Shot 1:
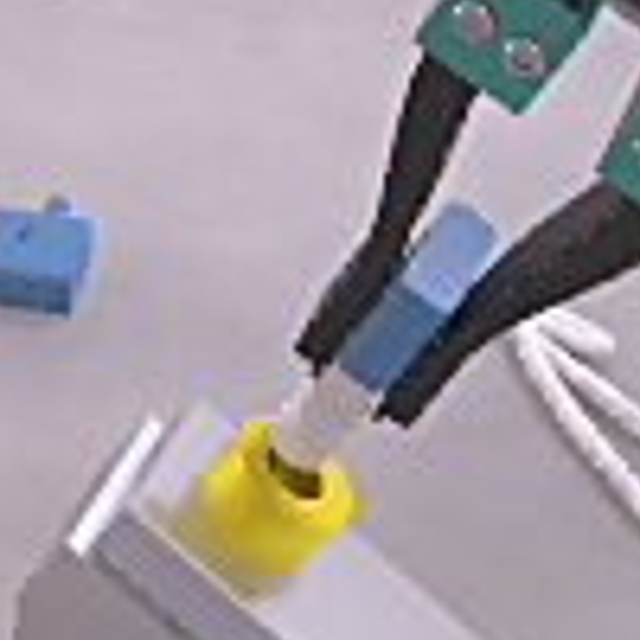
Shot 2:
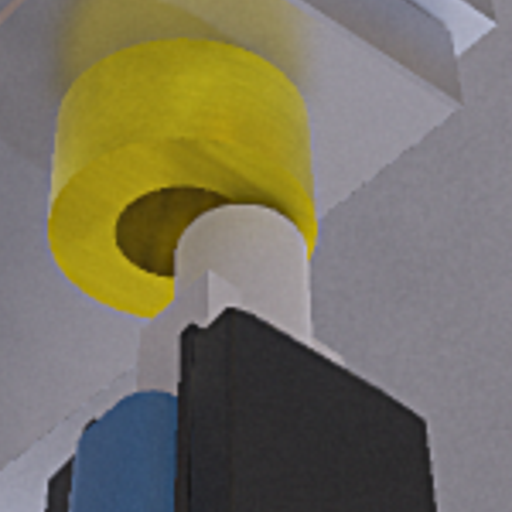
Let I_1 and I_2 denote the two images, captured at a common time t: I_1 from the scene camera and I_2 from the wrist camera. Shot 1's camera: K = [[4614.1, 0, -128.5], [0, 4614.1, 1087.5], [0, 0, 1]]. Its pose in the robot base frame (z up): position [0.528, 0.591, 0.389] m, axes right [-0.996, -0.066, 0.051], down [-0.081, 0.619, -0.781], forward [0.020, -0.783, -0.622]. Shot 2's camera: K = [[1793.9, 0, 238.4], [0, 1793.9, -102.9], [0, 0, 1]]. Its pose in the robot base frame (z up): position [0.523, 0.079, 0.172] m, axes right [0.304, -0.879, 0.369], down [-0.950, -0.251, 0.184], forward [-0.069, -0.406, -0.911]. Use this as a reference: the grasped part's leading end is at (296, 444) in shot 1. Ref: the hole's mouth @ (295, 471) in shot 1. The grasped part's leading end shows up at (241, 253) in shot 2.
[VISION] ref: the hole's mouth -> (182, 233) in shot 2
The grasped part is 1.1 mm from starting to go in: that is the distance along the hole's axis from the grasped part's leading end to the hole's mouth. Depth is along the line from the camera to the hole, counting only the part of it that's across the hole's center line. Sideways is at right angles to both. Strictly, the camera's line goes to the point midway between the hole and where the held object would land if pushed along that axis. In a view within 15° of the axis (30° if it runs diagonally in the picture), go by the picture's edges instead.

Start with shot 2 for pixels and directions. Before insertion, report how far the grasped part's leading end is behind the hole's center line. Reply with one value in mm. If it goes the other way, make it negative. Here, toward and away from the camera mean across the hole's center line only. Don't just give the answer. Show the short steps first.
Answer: Shot 2: tip at (241, 253), hole at (182, 233)
Shot 1: tip at (296, 444), hole at (295, 471)
Let g be the gap along the axis, d the offset away from shot 2's camera, and s the offset to the right in shot 2
s ≈ 4.4 mm
In shot 2 it looks 1.4 mm out along the axis: 0.74 g + 0.67 d - 0.01 s = 1.4
In shot 1 it looks -2.6 mm across the axis (right is positive): 0.66 d - 0.75 s = -2.6
Solving: g = 1.0 mm, d = 1.1 mm
Final answer: +1.1
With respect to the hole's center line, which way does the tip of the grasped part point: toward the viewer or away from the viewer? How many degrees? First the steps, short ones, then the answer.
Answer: If it were straight, the grasped part would be seen about 49° from end-on
It's seen about 41° from end-on
Its tail end leans 49 - 41 = 8° toward the viewer, so its tip points away from the viewer
Final answer: 8° away
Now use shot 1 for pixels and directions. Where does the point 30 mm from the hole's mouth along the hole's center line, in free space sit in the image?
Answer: (428, 338)
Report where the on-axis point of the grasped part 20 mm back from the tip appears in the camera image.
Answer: (369, 354)
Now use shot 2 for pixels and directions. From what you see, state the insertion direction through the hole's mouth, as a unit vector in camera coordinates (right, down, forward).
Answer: [-0.02, -0.61, 0.79]
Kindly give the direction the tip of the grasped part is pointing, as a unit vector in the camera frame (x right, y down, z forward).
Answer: [0.00, -0.49, 0.87]
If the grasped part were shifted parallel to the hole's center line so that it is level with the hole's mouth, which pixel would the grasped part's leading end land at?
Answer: (241, 241)
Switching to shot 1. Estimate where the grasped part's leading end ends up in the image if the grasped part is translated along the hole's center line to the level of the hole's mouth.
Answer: (292, 449)
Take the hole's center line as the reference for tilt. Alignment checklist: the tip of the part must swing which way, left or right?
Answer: left
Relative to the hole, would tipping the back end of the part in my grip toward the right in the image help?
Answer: Yes
